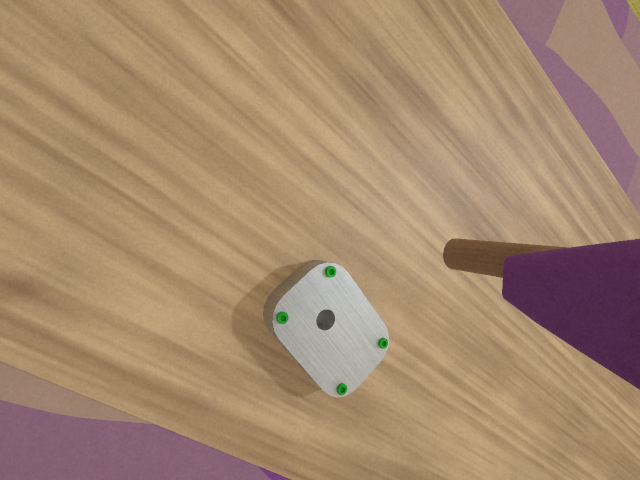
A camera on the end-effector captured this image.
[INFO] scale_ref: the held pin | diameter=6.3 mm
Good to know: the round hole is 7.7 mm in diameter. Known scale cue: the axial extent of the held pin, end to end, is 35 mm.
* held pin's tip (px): [454, 253]
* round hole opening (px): [325, 319]
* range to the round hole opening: 13.9 cm
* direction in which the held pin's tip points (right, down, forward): [-0.48, -0.07, 0.87]
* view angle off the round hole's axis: 31°
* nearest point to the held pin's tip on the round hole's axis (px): [465, 392]
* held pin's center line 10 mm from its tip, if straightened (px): [497, 258]
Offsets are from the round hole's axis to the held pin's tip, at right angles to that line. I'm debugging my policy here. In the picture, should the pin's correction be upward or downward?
Downward
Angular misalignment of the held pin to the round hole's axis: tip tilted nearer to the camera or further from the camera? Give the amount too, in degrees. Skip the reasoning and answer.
3° nearer
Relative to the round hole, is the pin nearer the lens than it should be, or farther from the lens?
Nearer
